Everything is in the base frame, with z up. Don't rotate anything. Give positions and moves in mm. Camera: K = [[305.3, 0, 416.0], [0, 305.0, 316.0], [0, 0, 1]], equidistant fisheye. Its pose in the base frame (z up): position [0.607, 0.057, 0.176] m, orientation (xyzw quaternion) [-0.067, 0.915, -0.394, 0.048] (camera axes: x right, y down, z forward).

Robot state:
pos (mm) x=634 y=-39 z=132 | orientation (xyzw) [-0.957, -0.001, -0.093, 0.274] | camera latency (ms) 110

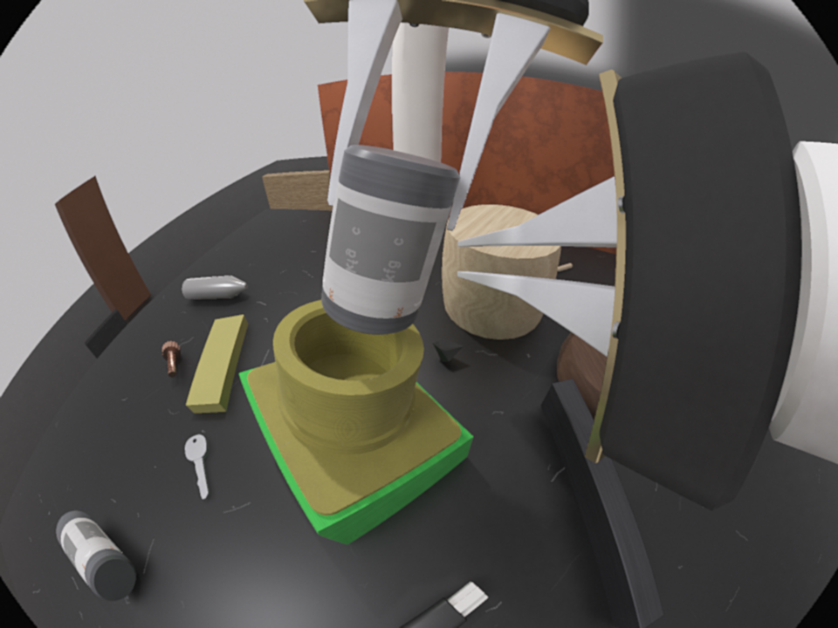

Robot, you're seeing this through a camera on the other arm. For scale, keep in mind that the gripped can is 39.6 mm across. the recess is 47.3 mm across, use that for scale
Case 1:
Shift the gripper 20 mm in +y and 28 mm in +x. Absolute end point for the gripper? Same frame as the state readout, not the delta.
x=662 y=-19 z=132
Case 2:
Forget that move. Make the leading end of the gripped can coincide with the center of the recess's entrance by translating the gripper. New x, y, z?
x=643 y=-32 z=120
